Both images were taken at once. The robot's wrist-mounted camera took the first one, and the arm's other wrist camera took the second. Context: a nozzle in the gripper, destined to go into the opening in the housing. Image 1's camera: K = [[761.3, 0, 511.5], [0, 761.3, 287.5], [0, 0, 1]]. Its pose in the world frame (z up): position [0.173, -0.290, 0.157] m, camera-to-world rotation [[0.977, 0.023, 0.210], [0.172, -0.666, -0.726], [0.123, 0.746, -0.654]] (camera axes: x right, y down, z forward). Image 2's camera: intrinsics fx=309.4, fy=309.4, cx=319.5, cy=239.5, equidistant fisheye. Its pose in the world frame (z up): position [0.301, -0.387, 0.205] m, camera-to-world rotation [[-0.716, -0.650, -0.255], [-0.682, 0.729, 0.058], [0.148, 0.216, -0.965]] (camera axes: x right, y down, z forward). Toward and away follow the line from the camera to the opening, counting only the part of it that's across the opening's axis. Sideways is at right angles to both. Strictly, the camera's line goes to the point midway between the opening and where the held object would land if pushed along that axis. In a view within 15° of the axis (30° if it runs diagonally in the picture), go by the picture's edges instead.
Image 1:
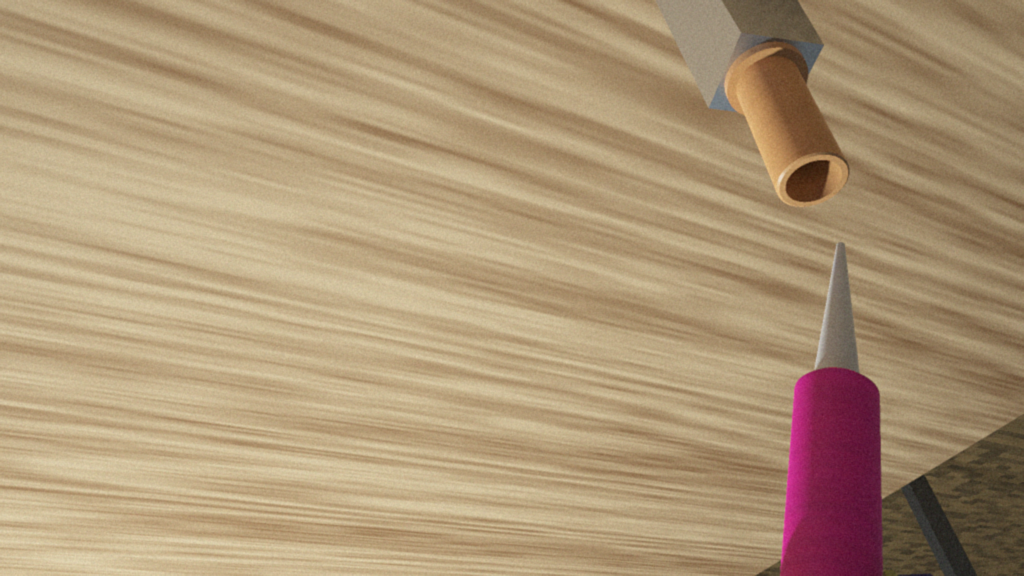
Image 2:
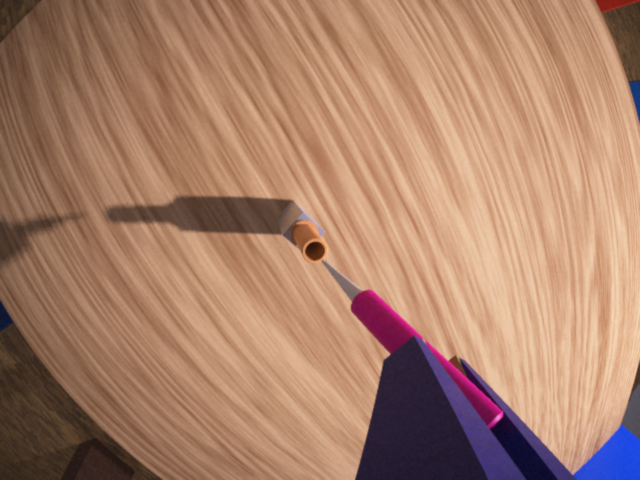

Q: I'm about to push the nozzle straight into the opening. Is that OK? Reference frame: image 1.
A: No. Swing the nozzle's rear end 16.0° right and 11.6° away from the camera, pivoting on its tip. Then guide it straight in.
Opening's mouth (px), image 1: x=813, y=181
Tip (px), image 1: x=840, y=244
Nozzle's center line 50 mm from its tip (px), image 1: x=833, y=492
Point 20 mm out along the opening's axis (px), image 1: x=848, y=256
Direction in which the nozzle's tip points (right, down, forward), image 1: [0.30, -0.70, 0.65]
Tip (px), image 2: x=322, y=260
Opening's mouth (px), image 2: x=315, y=251
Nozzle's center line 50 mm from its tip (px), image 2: x=389, y=329
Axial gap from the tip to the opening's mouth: 16.5 mm
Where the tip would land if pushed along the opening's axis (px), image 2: x=315, y=250
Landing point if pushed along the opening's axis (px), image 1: x=812, y=184
